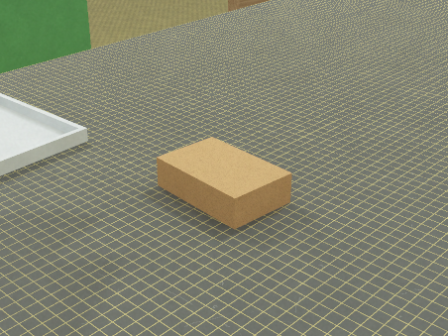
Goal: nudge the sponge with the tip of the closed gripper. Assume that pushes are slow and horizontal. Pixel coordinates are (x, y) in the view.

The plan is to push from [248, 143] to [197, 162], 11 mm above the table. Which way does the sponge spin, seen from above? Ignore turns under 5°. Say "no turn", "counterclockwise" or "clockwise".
counterclockwise
